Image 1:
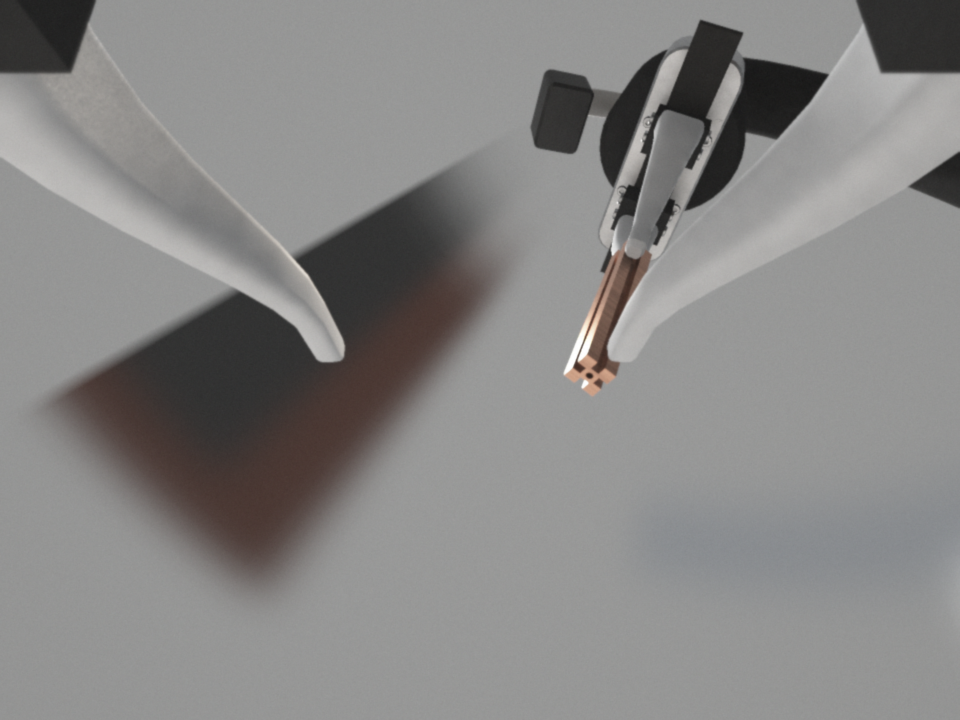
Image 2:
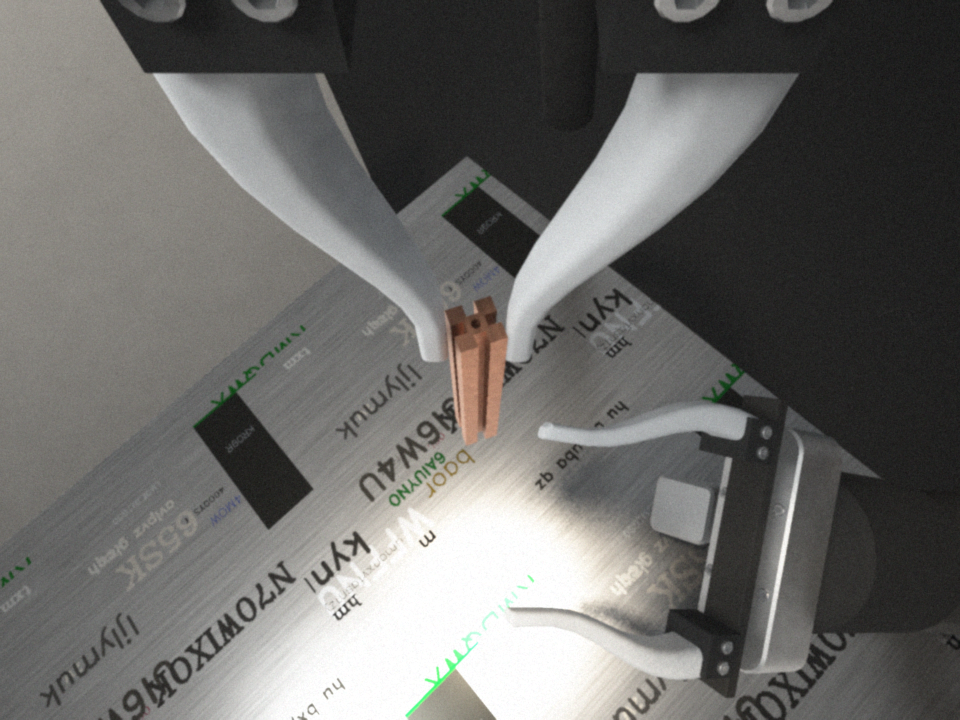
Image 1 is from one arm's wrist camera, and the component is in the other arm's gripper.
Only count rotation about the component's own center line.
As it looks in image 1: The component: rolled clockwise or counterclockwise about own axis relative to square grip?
clockwise
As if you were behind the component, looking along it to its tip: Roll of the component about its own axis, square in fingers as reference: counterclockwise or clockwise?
counterclockwise
